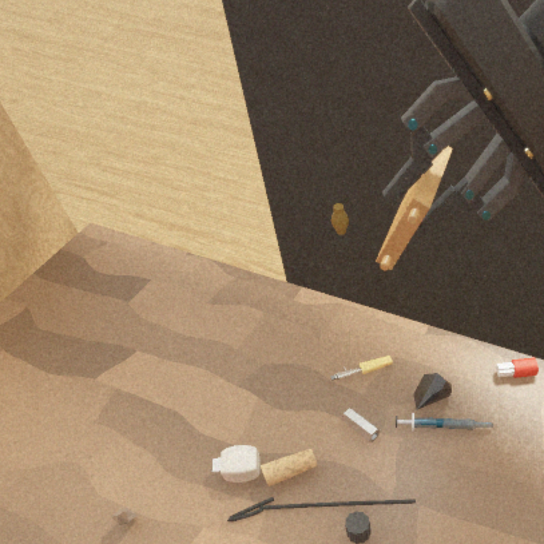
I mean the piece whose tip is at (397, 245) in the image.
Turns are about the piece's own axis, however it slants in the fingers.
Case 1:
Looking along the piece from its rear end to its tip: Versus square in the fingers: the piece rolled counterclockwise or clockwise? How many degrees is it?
clockwise, 19 degrees
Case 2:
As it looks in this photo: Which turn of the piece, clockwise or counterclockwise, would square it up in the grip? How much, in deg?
clockwise, 19 degrees
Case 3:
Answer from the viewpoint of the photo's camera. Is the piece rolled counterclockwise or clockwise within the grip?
counterclockwise
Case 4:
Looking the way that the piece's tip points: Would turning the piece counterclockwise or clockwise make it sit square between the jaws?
counterclockwise
